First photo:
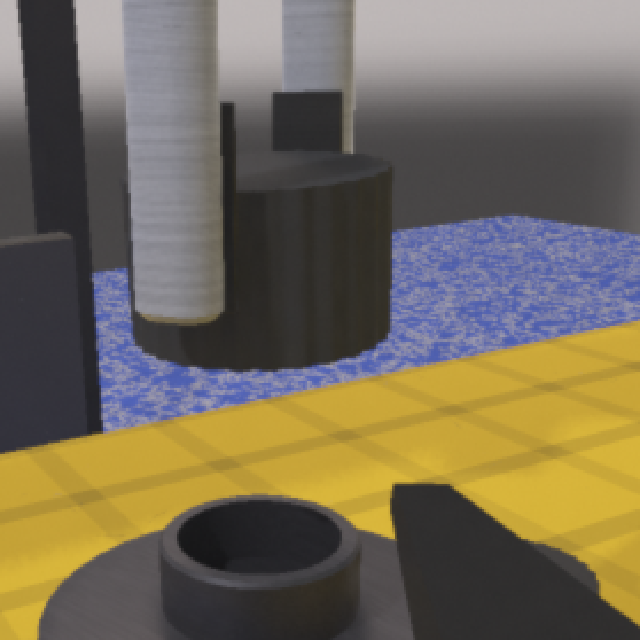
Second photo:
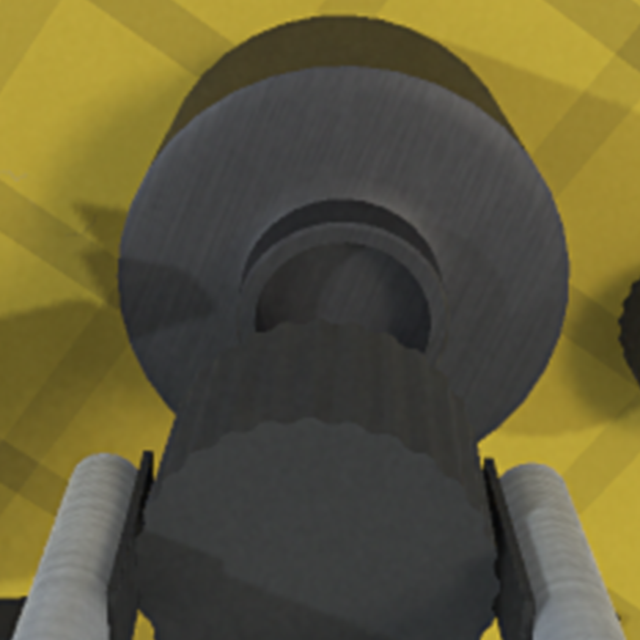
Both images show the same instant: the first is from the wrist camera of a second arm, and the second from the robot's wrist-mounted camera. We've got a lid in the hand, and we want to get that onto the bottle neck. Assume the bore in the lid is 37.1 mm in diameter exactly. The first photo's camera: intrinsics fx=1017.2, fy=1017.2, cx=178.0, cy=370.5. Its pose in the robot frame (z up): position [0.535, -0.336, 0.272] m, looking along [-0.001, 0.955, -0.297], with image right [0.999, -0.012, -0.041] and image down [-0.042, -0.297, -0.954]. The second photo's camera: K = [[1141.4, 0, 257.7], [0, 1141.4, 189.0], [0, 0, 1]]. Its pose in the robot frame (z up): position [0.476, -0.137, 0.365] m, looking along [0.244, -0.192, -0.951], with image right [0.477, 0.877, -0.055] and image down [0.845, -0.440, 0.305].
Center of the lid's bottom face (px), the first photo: [260, 329]
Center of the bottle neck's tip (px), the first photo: [258, 534]
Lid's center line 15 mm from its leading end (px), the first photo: [257, 239]
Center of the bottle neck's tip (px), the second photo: [342, 324]
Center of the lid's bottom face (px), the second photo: [322, 460]
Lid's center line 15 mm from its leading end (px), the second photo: [317, 525]
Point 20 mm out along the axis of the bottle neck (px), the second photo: [344, 380]
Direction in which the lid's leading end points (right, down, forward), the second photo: [0.09, -0.30, 0.95]
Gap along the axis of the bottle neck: 38.9 mm
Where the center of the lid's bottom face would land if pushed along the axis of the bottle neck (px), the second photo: [322, 337]
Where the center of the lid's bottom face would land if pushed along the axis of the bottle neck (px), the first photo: [264, 544]
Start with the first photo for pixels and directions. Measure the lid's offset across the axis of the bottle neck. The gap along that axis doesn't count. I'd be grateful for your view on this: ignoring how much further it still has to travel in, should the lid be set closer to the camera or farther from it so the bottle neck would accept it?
farther
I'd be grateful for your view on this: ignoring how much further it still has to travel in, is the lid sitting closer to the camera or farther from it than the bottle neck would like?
closer
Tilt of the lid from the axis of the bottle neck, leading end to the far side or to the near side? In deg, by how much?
2.0° to the far side
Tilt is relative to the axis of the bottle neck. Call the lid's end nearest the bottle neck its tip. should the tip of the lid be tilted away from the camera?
no
